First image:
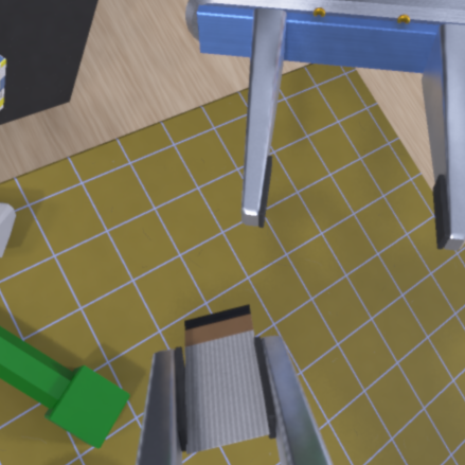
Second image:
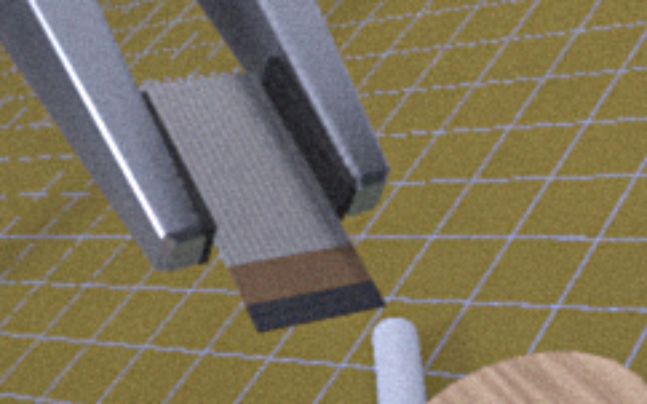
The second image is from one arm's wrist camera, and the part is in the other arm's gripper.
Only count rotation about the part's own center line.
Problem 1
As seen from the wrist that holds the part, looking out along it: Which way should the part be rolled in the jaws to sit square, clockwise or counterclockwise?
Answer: clockwise
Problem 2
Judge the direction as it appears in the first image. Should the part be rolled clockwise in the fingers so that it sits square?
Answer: yes
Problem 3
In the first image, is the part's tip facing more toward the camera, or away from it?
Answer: away
